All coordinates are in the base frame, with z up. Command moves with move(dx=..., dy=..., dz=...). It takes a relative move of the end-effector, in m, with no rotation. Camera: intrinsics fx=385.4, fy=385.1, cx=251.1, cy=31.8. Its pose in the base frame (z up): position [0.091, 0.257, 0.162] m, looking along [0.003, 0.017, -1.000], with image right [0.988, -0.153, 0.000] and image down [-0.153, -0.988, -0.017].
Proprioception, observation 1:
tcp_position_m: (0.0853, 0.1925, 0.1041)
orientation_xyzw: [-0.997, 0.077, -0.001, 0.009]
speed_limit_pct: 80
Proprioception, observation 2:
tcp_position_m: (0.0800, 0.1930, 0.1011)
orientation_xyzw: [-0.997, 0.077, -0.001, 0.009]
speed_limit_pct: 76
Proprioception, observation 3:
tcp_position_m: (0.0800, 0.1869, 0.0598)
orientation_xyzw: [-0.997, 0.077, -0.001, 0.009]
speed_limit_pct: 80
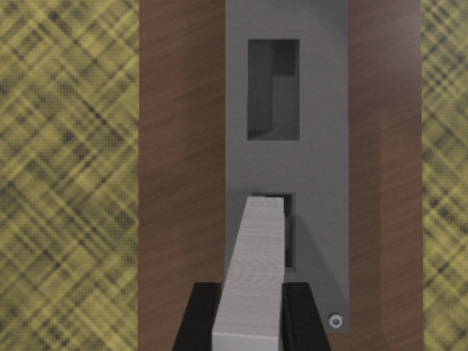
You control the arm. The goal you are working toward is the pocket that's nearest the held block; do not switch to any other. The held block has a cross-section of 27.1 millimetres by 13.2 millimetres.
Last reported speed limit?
80%

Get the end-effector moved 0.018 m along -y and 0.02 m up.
move(dx=0.0000, dy=-0.0180, dz=0.0200)
